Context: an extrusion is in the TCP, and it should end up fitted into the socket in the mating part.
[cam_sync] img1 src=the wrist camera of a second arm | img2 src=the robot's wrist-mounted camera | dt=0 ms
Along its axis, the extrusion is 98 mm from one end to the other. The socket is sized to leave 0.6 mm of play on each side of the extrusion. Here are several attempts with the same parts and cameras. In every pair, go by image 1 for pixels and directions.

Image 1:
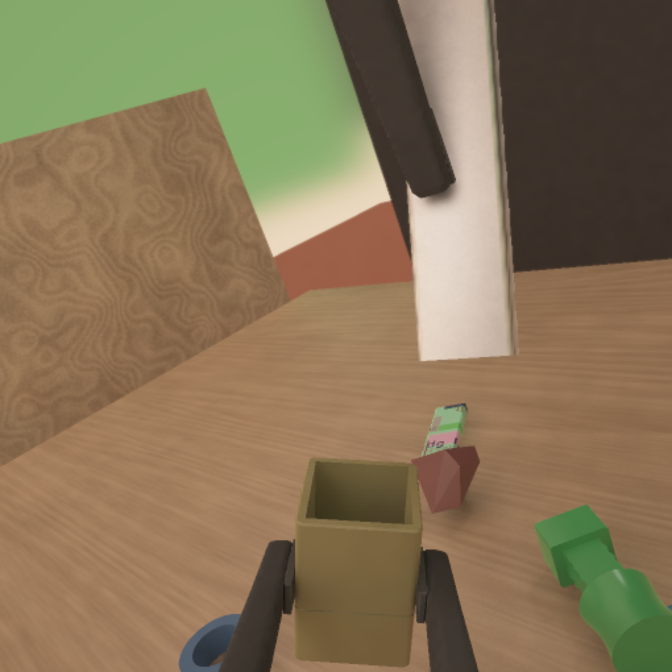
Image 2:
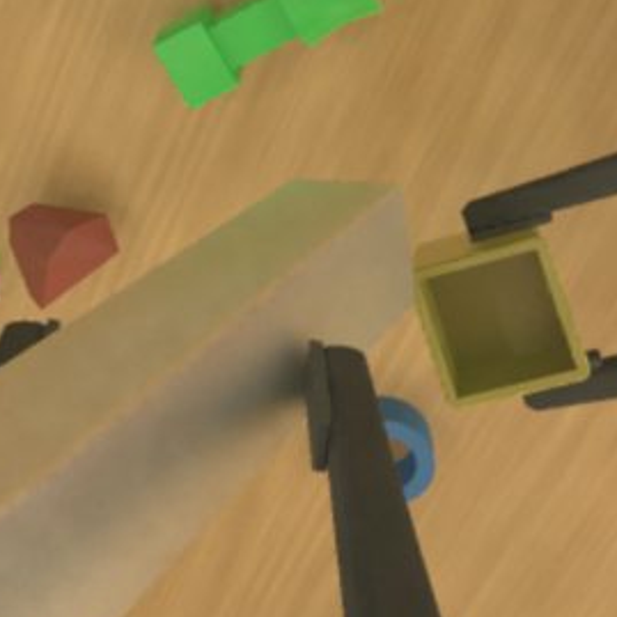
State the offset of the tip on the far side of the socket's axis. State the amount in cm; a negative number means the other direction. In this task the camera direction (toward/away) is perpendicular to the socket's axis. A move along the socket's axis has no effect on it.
1.91

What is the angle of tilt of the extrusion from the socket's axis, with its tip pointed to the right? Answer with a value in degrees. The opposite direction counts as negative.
9

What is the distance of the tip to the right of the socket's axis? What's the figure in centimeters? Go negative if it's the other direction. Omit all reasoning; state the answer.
2.11

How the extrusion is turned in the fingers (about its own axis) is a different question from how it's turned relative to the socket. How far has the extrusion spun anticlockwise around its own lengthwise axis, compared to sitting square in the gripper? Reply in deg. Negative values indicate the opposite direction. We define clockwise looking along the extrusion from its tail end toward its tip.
13

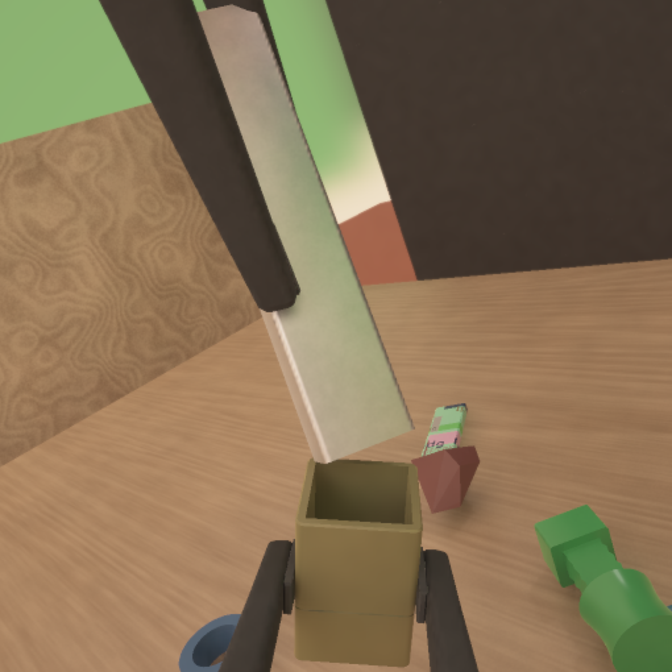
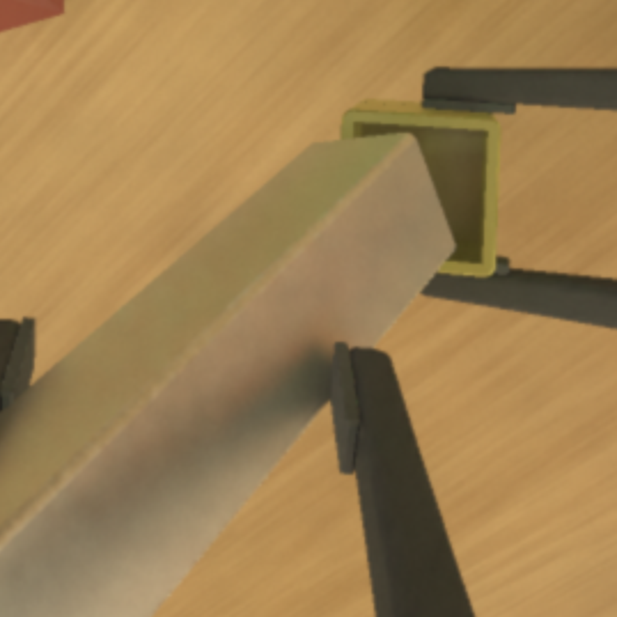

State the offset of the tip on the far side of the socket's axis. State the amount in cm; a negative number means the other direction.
0.55

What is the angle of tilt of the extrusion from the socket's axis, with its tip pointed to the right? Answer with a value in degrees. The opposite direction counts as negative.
23

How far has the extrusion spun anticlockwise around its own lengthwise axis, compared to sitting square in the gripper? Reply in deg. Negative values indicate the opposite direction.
31

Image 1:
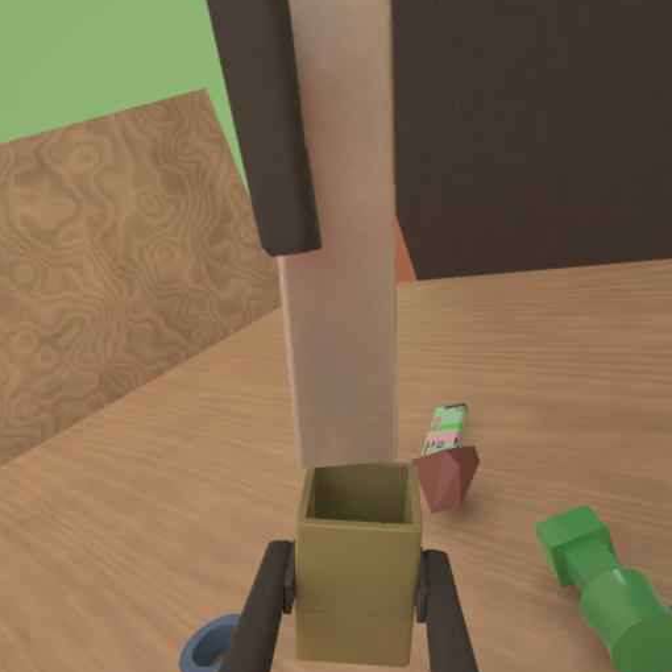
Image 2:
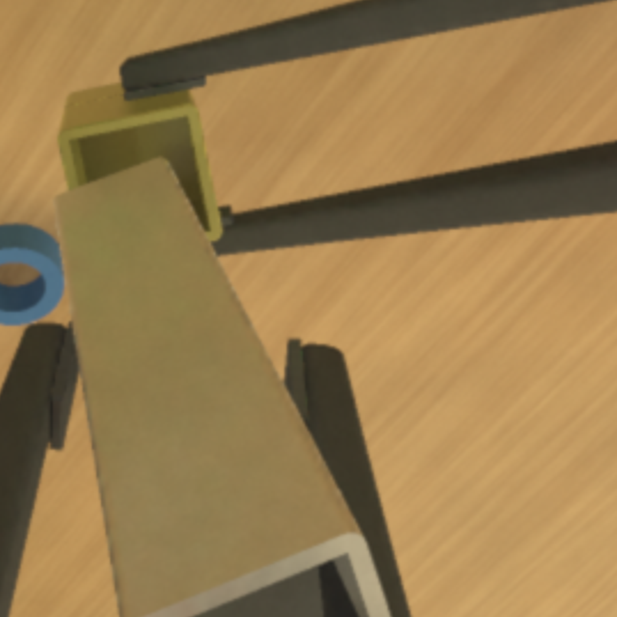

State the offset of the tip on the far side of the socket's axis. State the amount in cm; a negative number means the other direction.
0.32

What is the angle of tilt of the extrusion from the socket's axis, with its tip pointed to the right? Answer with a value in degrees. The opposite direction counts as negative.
5

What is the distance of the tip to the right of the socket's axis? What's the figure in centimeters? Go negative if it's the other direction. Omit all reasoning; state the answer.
-0.39

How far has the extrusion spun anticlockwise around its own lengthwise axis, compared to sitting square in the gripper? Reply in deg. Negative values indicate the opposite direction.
22

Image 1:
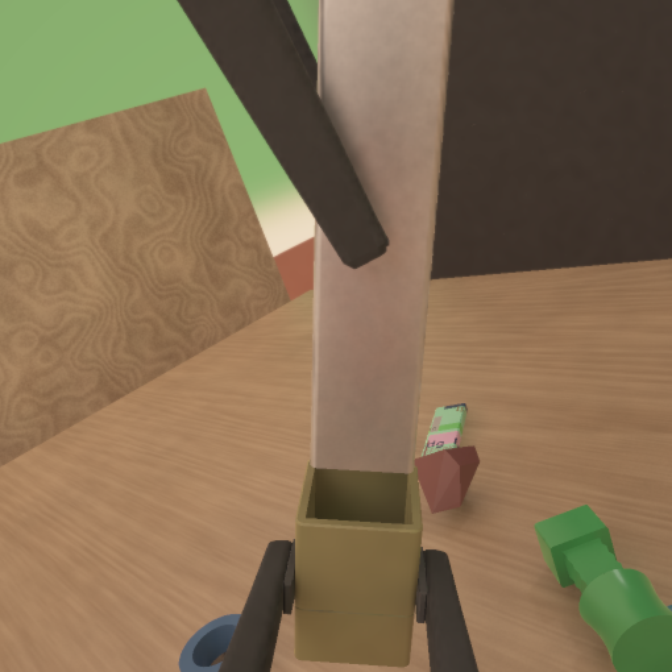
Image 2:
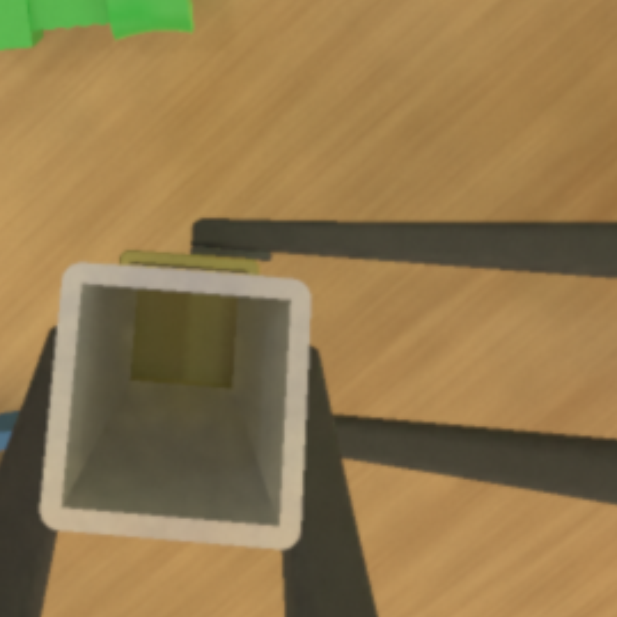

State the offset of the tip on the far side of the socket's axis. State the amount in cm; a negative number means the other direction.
0.00

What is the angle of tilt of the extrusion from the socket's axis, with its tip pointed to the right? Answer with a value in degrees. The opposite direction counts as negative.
0

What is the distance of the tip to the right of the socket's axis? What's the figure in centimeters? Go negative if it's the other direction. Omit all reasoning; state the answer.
0.00

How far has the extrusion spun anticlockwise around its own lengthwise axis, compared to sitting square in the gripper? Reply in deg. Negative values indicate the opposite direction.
0

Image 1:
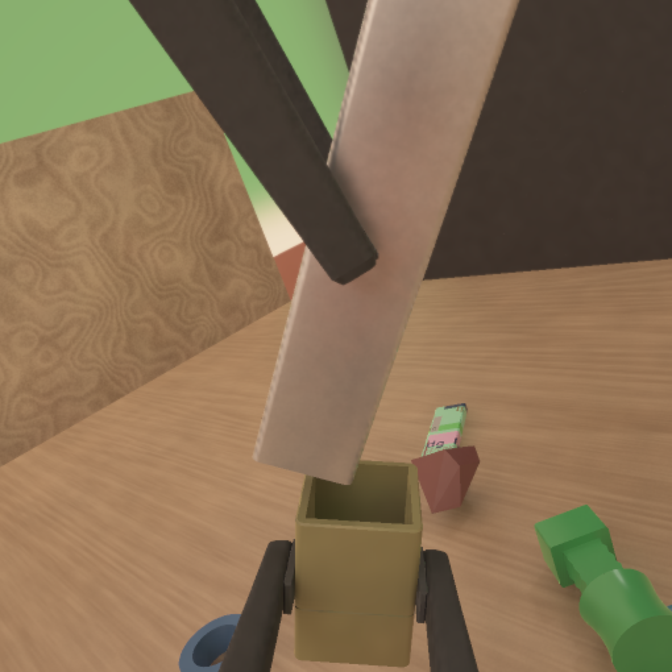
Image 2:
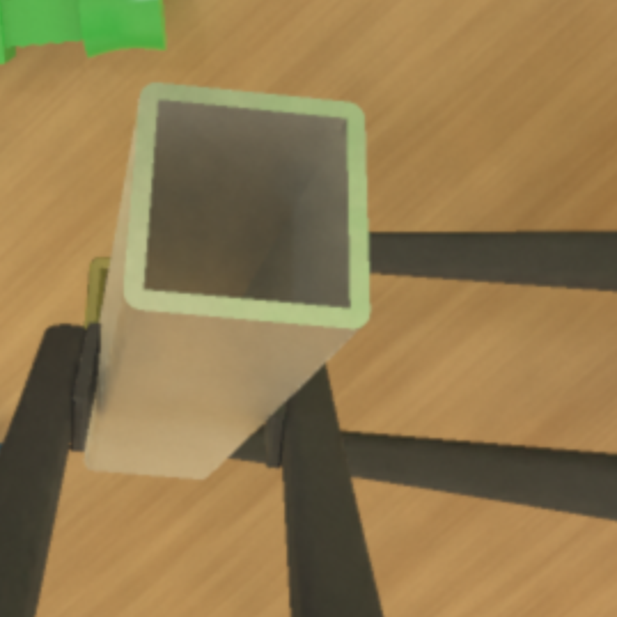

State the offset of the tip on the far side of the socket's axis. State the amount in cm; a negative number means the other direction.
0.02

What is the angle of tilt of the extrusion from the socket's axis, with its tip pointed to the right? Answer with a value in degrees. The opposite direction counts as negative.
-13

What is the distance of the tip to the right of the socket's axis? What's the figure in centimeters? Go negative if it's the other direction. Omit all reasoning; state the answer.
-1.13

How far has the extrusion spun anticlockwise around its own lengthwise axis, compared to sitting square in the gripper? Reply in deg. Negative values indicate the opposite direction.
1
